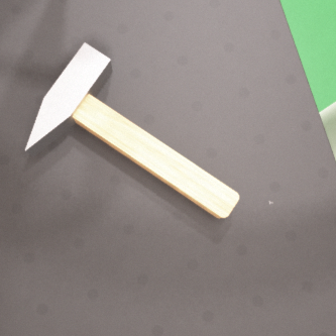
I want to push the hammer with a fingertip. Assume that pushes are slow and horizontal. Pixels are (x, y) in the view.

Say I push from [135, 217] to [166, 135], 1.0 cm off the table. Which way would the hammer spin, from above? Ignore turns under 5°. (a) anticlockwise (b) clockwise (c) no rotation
a
